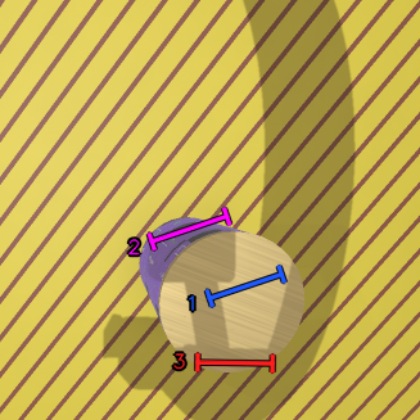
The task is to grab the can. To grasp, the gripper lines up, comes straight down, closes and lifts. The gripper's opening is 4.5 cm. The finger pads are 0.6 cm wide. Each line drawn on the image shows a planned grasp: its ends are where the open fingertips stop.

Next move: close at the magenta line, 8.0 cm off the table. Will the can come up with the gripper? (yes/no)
no
